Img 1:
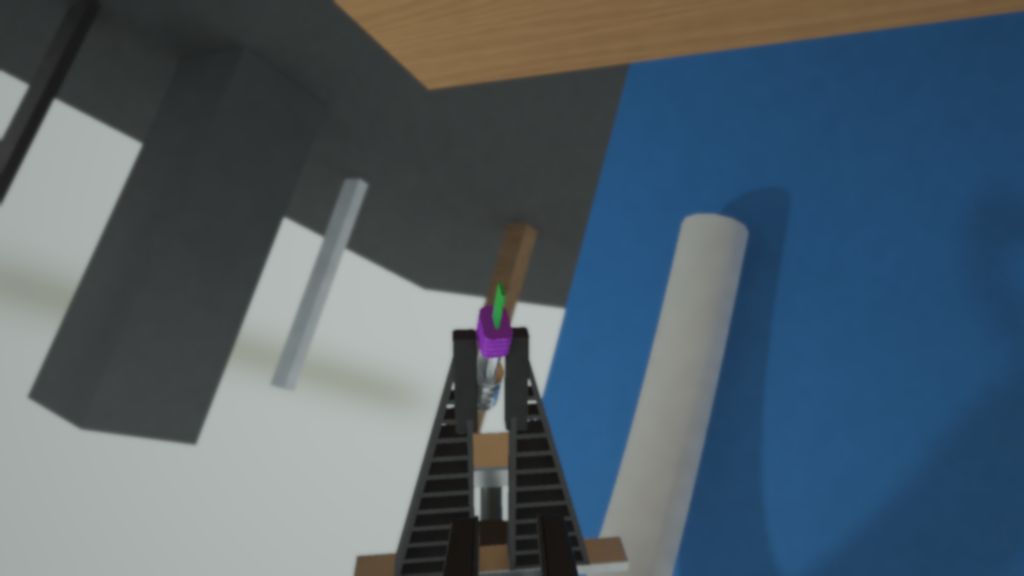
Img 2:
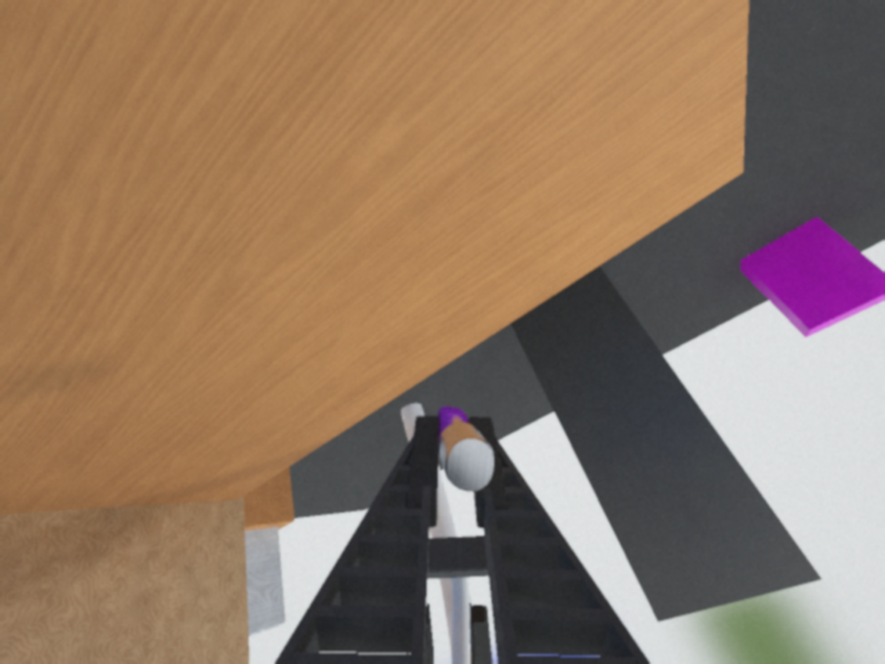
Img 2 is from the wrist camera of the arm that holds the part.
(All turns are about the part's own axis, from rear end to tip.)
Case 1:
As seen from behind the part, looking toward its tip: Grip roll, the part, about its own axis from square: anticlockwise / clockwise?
clockwise

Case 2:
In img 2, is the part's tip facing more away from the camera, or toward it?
away

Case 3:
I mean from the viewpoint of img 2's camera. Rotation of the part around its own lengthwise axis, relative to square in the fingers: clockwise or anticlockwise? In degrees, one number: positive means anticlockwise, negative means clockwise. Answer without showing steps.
-7.4

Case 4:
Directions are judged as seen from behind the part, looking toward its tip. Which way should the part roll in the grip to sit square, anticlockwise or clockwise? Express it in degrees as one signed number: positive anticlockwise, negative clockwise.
7.4

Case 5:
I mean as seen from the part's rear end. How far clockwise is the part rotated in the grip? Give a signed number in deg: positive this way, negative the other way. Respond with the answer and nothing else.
7.4
